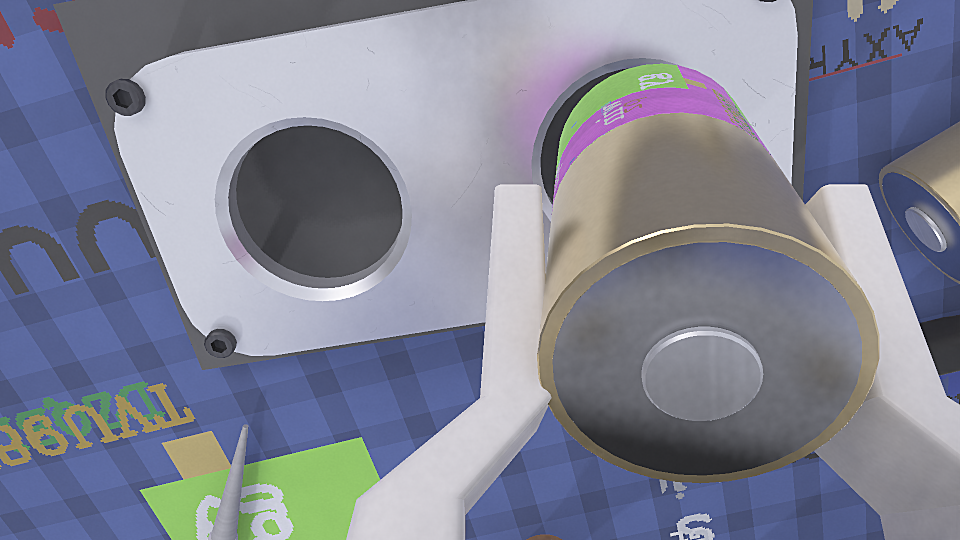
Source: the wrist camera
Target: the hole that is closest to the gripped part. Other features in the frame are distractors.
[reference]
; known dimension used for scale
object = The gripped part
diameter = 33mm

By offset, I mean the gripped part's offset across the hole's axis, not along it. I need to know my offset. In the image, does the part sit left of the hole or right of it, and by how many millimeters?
Right of it, 0.7 mm
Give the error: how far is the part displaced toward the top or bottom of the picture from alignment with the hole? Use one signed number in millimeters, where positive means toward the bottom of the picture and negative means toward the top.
-3.7 mm
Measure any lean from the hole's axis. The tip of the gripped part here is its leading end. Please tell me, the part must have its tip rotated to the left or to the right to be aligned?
To the left.
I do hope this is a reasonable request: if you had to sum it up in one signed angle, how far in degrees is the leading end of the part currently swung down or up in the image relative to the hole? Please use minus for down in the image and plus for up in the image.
+6°
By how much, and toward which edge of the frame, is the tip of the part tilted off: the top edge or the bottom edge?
6° toward the top edge
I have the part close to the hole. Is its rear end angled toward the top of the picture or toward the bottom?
Bottom
